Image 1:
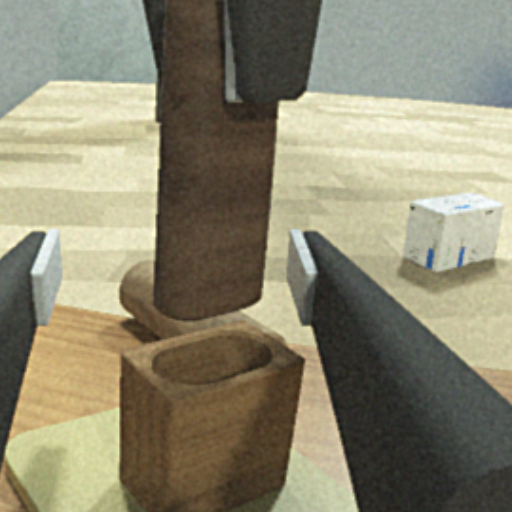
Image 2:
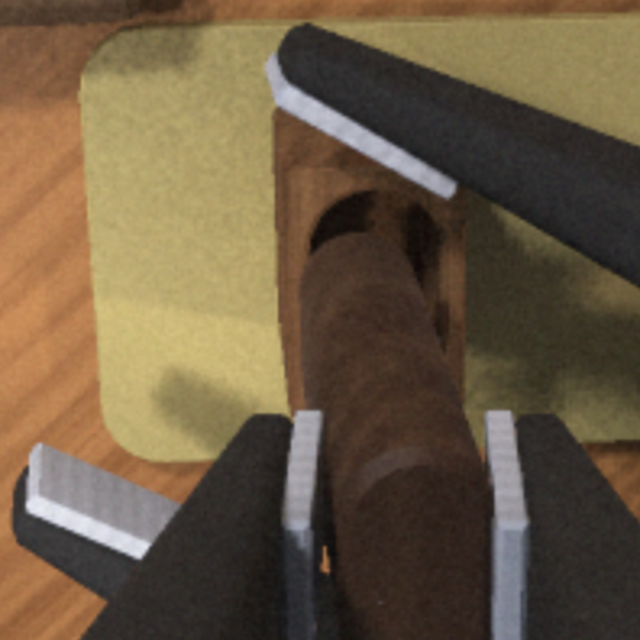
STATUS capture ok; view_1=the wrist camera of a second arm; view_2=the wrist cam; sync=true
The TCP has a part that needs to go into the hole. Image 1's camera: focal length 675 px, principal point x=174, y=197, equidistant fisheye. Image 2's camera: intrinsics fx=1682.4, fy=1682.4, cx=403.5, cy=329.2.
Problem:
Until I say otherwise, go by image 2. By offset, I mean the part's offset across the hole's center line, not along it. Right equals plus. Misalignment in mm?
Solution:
-3.1 mm

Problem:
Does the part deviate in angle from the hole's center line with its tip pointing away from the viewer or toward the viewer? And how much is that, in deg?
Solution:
0 degrees

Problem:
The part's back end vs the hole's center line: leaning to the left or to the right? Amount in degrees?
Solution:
0 degrees

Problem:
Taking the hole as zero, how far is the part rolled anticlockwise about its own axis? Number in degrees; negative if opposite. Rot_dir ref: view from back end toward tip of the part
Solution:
0

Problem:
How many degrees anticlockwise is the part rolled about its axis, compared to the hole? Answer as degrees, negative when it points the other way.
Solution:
0
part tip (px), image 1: x=208, y=304
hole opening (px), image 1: x=213, y=355
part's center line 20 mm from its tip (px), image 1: x=215, y=206
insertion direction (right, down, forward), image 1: [-0.05, 0.96, 0.27]
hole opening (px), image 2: x=376, y=296
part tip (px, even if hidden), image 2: x=357, y=327
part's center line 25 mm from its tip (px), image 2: x=378, y=415
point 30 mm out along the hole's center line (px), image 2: x=404, y=394
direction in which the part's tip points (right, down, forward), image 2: [-0.11, -0.35, 0.93]
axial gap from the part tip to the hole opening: 10.0 mm
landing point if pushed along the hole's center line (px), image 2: x=350, y=297
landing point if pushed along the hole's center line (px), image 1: x=204, y=348
